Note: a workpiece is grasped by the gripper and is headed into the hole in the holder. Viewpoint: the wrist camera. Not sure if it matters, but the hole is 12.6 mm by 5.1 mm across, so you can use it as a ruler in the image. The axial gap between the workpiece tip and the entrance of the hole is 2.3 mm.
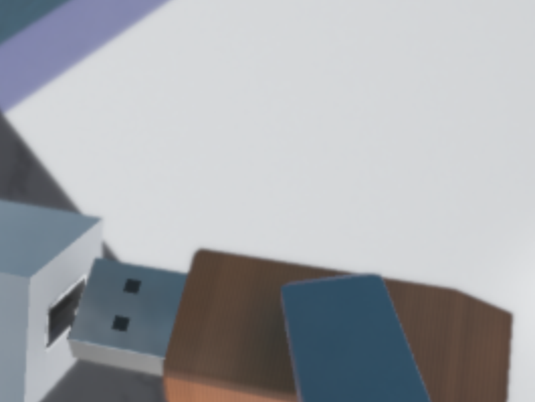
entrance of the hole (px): [66, 311]
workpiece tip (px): [82, 306]
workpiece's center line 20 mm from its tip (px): [249, 337]
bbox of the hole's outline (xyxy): [46, 276, 85, 350]
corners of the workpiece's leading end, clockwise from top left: [93, 255], [98, 276], [71, 358], [66, 338]
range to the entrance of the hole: 13.1 cm
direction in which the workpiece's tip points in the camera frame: [-0.93, -0.14, 0.34]
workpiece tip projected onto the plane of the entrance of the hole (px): [64, 302]
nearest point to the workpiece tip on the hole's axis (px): [84, 315]

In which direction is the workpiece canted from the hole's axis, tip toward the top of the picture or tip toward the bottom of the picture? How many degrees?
1 deg down

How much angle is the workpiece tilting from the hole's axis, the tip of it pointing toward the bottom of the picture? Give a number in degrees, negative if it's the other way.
1

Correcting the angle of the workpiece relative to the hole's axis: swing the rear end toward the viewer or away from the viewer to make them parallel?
toward

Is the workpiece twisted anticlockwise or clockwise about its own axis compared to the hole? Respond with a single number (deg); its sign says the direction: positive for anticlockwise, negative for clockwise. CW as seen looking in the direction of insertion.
36

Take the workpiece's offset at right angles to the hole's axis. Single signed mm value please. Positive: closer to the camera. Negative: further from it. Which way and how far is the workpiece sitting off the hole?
1.3

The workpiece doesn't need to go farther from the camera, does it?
Yes, it does.

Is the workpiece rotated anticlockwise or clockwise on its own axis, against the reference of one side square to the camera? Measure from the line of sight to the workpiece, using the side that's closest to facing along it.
clockwise
